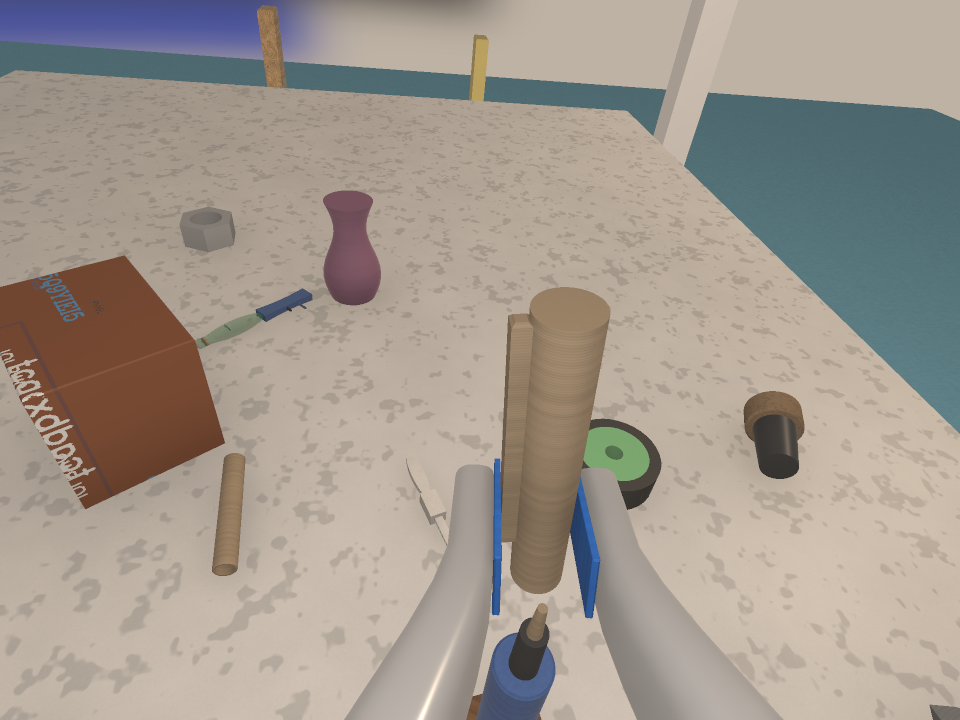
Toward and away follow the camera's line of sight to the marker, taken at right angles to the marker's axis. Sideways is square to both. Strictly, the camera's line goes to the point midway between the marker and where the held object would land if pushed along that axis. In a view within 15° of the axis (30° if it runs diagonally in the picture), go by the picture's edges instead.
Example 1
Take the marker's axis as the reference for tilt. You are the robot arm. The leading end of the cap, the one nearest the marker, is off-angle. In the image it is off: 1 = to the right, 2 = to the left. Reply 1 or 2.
1
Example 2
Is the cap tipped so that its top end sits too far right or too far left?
left
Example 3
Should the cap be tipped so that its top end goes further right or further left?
right
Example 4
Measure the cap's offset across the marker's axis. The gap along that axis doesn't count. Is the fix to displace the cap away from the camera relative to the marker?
No
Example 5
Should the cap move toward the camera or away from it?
toward
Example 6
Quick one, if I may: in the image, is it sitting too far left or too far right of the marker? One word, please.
left
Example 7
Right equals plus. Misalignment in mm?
-3.1 mm
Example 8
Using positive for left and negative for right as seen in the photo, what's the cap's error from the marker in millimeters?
+3.1 mm
